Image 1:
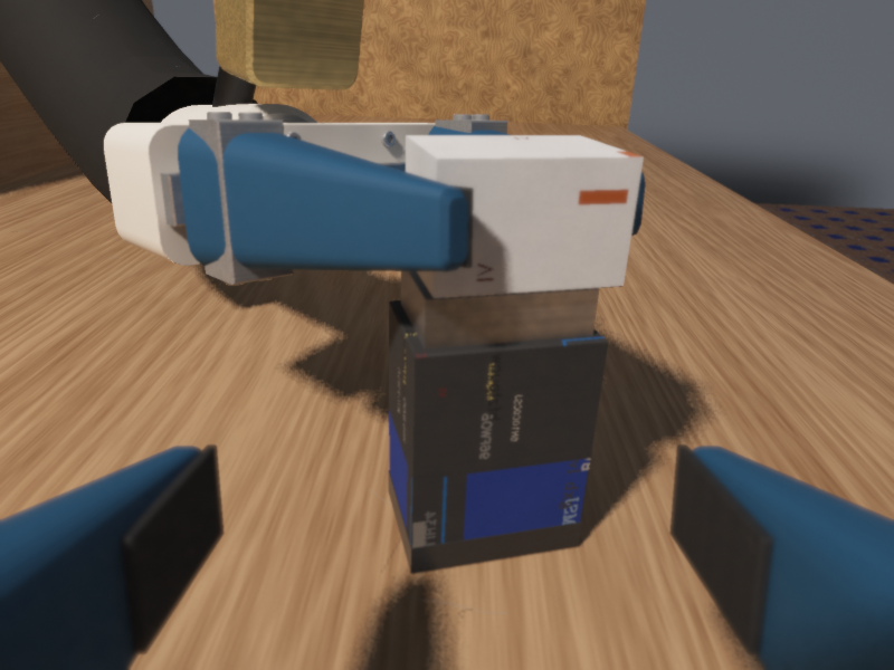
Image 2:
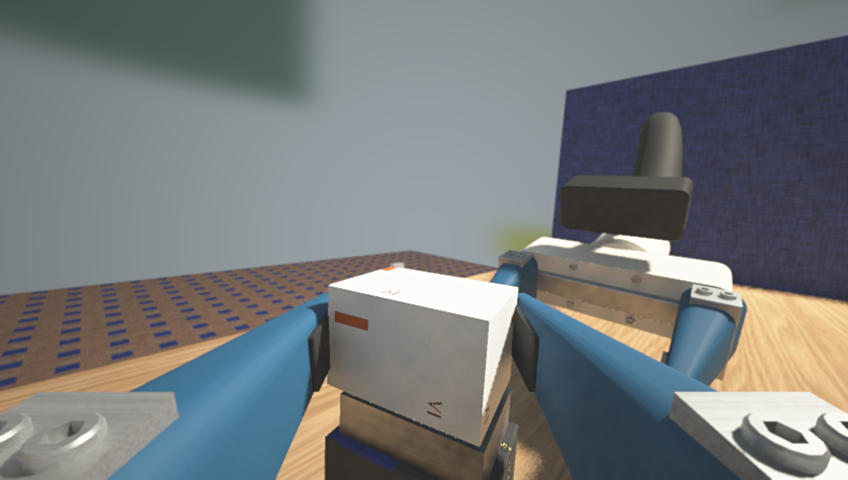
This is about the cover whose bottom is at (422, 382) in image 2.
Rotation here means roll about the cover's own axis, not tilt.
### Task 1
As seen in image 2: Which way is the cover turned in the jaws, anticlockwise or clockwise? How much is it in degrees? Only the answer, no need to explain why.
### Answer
27° clockwise
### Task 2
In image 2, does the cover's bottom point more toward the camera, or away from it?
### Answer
Away
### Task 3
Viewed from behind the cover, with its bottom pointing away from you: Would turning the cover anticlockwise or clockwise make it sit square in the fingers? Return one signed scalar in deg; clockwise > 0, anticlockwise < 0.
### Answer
-27
